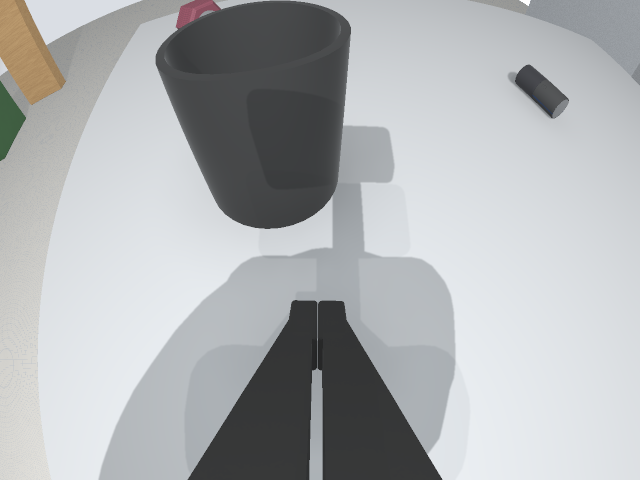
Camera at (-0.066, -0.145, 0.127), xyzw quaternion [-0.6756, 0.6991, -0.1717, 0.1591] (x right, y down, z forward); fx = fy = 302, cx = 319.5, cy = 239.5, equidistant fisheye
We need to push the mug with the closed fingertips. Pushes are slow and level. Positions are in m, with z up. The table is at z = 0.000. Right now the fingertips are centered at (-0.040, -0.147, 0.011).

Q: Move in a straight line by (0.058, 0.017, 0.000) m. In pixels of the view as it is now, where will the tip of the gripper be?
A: (278, 195)

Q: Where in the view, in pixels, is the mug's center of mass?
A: (258, 117)

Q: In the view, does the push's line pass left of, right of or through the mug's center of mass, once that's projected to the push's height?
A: Through it

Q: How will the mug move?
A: It slides along with almost no turn.

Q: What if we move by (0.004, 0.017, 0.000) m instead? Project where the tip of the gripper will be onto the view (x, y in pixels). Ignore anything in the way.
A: (275, 306)

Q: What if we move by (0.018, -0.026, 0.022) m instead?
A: (389, 247)

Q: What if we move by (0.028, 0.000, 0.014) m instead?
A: (315, 236)
